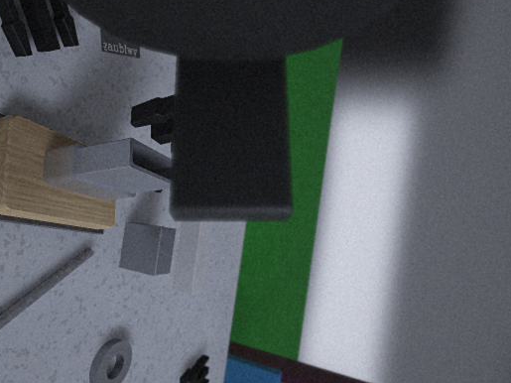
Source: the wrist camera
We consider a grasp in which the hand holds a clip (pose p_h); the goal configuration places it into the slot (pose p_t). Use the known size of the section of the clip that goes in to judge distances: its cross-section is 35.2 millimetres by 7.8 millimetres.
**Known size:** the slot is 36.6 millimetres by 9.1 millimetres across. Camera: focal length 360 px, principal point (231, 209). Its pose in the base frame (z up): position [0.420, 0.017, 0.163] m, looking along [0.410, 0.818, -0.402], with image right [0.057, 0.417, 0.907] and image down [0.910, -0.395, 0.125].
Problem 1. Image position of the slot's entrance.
(157, 164)

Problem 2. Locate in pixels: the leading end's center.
(155, 133)

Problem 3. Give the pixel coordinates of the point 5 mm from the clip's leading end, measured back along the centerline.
(165, 130)

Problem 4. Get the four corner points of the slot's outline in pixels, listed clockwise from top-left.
(133, 142), (177, 166), (177, 183), (132, 163)

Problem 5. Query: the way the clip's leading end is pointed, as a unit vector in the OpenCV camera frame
[-0.92, 0.14, 0.37]

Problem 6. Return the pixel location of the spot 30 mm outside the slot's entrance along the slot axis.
(216, 155)

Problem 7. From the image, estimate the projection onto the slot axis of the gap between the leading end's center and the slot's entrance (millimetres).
9.1

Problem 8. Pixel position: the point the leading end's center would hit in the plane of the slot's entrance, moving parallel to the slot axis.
(137, 136)

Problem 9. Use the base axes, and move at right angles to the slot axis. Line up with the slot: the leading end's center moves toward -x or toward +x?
+x

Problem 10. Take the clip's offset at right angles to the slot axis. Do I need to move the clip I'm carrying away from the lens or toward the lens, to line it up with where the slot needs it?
I need to move it away from the lens.

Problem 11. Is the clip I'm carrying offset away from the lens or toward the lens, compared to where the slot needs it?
It's offset toward the lens.

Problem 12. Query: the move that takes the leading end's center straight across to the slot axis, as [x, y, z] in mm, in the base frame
[15.1, 9.0, 1.7]

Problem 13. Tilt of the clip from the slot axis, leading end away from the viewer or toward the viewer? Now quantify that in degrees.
1 deg toward

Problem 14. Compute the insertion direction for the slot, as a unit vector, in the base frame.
[0.18, -0.12, -0.98]

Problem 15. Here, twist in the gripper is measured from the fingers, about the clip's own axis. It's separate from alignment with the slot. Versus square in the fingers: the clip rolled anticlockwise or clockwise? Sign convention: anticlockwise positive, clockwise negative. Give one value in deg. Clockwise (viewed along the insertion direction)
0

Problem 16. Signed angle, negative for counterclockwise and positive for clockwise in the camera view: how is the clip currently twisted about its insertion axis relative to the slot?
5°

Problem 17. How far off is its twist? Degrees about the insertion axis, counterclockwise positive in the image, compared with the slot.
-5

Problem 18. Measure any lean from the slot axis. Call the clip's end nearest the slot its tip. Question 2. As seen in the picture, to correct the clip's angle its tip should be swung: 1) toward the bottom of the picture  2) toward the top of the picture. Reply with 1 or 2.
2

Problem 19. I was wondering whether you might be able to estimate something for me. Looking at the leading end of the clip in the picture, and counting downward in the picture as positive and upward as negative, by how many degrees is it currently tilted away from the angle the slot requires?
+2°

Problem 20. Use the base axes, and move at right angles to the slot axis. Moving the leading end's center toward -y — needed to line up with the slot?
no
